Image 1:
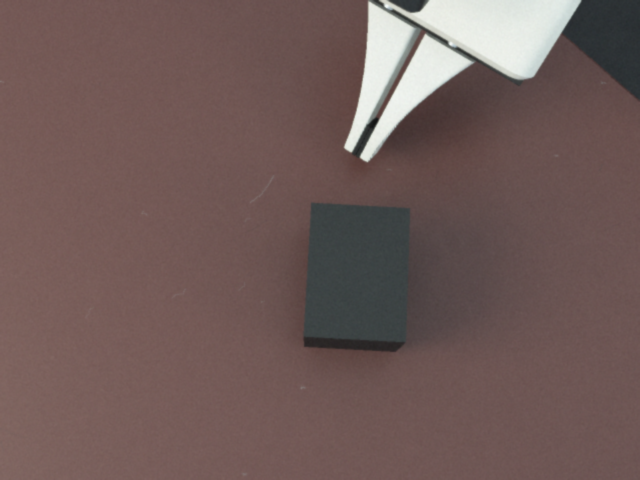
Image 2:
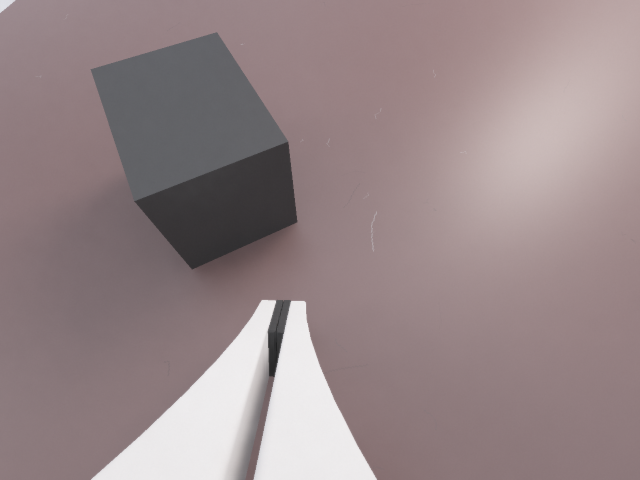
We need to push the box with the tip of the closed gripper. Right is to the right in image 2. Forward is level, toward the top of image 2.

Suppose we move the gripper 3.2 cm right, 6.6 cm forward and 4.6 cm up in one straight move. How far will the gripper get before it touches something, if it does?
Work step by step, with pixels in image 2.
Path of the gripper's tip: (284, 320) to (384, 67)
Height above the table: 1.2 cm to 5.7 cm
Nothing is in the way.
Answer: All the way

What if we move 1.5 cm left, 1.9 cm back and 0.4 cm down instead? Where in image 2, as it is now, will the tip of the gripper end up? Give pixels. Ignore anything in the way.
(233, 382)
